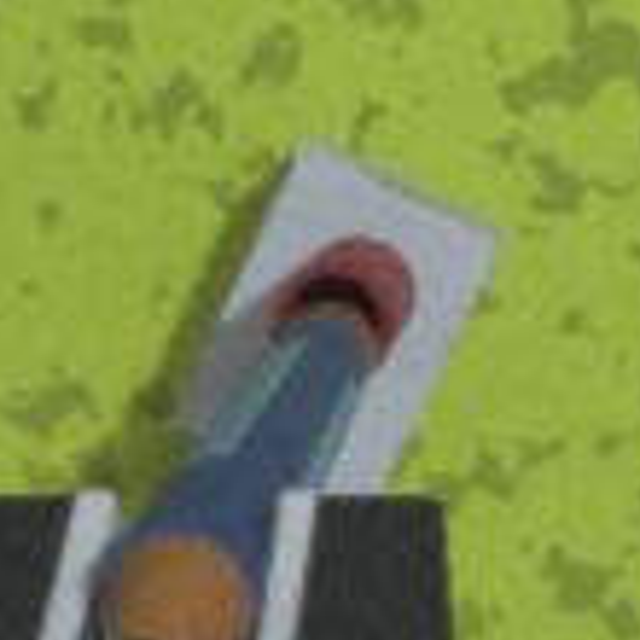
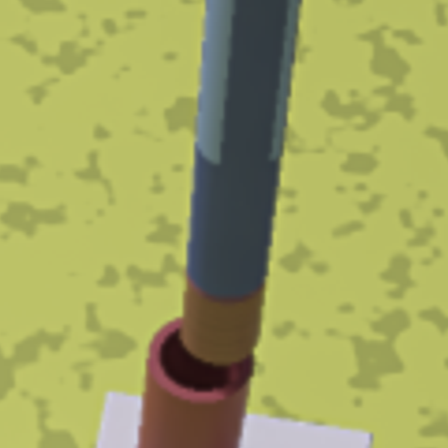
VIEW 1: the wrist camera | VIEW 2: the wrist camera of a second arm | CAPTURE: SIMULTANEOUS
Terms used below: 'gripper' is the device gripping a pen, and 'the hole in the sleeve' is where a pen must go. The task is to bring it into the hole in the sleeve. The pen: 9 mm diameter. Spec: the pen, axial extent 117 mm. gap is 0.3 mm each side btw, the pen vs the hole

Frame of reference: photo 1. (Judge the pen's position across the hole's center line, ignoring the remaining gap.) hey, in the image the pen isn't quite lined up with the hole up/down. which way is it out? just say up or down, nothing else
down
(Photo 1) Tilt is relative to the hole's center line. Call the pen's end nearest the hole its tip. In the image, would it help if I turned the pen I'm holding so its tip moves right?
Yes
